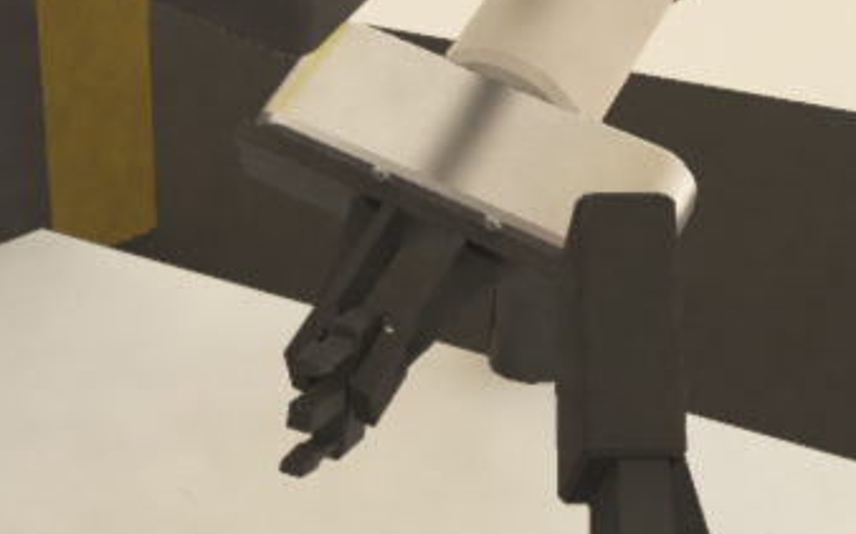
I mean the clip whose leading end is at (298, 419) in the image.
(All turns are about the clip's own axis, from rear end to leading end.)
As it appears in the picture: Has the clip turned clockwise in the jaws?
No
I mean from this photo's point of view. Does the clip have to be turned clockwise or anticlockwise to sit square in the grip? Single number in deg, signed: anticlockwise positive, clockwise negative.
-9
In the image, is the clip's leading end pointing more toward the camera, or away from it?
Toward
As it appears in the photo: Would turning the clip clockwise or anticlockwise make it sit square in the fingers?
Clockwise
